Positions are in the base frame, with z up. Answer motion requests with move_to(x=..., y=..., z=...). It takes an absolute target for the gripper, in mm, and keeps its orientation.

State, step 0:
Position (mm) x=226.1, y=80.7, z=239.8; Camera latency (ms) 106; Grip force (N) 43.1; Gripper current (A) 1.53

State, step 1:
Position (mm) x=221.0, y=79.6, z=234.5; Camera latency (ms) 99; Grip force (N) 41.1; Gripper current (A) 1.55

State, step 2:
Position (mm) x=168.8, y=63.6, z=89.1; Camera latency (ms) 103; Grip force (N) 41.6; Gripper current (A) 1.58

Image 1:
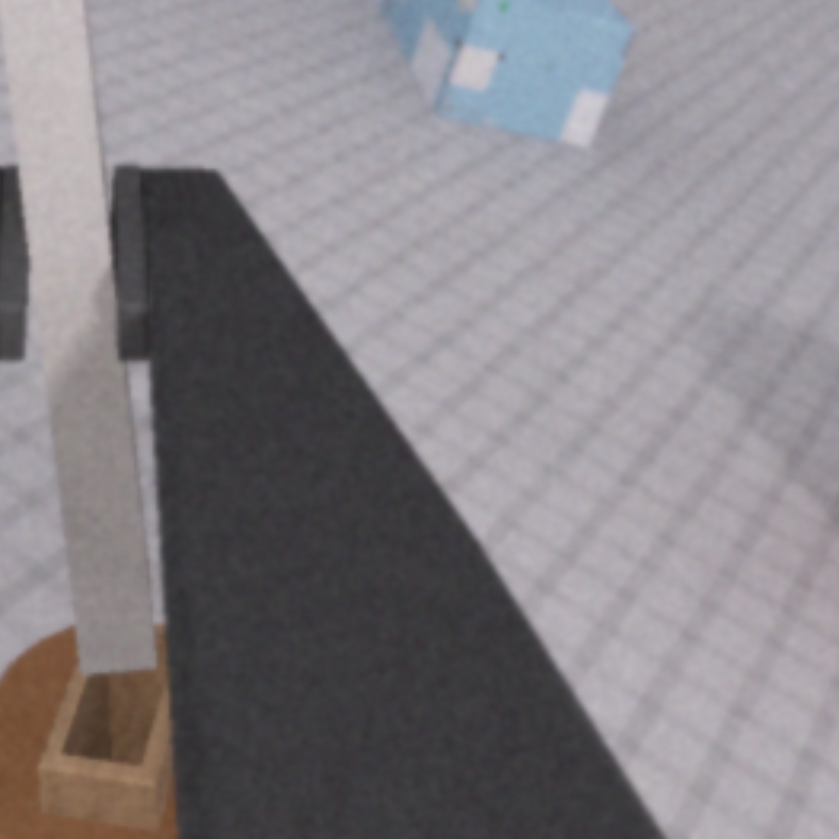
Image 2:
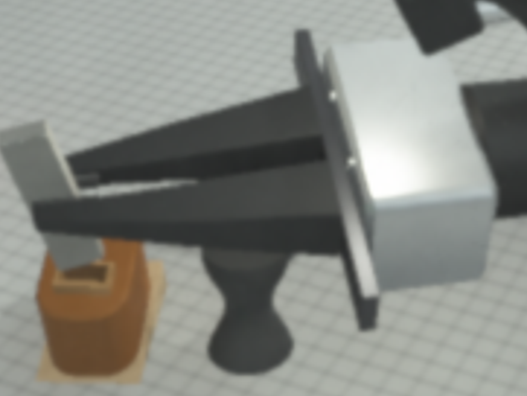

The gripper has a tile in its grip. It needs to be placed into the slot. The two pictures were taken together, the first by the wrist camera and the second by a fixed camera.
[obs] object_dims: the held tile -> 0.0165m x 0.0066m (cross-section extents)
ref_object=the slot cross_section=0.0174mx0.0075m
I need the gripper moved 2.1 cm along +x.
move_to(x=189.8, y=63.6, z=89.1)
